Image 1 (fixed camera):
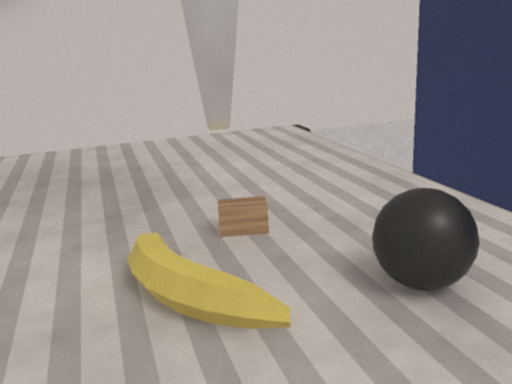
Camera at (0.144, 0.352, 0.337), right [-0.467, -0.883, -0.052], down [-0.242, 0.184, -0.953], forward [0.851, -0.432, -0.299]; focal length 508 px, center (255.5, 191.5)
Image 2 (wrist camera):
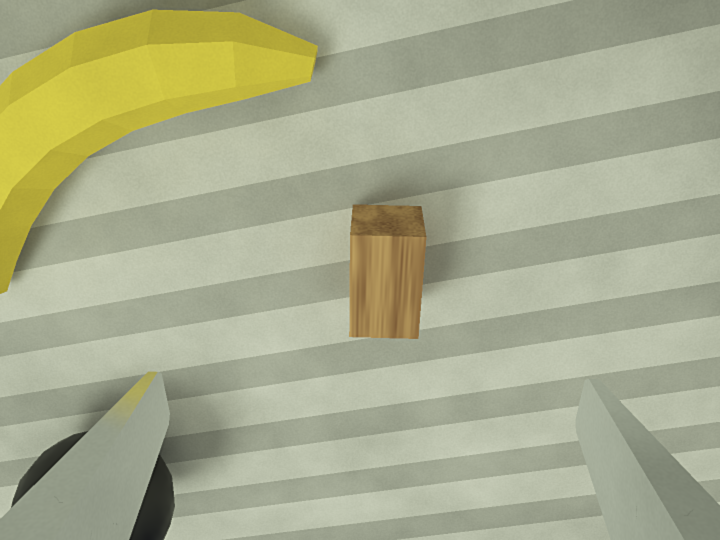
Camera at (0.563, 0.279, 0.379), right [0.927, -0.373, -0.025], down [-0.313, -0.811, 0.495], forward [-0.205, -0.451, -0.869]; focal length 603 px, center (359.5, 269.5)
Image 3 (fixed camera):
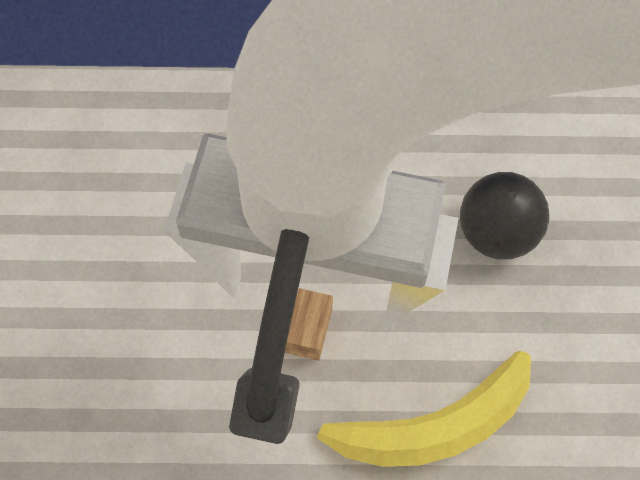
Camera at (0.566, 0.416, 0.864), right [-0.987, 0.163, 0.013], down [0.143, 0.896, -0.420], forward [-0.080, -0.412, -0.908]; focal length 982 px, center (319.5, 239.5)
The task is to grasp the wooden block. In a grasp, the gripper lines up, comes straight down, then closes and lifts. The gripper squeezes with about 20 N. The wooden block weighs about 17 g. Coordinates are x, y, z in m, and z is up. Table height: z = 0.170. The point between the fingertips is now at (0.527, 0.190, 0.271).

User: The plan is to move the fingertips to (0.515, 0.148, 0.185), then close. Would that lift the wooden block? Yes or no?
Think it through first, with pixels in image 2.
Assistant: Open fingertips: (262, 330) and (508, 334)
Their height above the table: 0.015 m
Way in: clear.
The fingers overlap it by 0.011 m from their tips.
Width at the pads: 0.025 m
Once gripped, the pads press on it head-on.
Weight: about 17 g
Center of mass: (385, 271), 0.021 m horizontally from the middle of where it's gripped
The pads can hold that.
Answer: Yes
